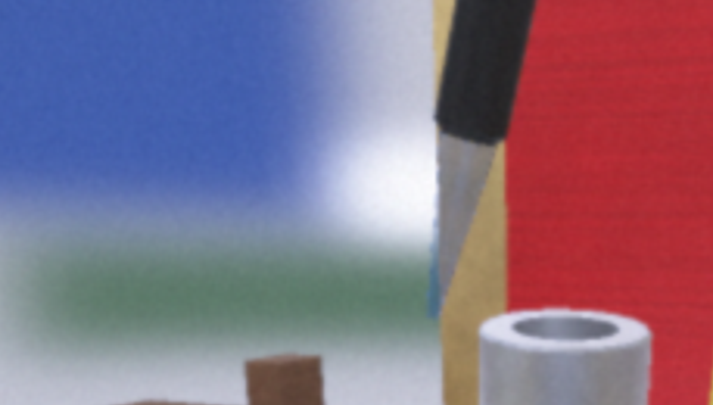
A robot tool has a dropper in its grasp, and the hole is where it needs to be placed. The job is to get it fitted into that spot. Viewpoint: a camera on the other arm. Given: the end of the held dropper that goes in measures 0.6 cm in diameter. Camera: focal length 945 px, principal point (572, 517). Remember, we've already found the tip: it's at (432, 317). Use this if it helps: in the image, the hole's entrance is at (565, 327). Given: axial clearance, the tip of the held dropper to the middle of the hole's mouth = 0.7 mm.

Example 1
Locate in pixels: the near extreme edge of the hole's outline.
(569, 340)
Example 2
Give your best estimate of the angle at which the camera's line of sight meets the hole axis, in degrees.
77 deg
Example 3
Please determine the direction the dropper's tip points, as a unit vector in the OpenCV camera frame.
[-0.25, 0.87, 0.41]
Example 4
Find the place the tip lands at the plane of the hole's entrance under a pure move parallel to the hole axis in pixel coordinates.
(432, 323)
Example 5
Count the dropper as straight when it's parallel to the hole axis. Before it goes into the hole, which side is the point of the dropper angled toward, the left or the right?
It's angled toward the left.
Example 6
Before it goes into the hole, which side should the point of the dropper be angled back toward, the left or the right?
It should be angled back toward the right.
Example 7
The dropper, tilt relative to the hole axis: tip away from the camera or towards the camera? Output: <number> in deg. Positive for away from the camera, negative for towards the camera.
2
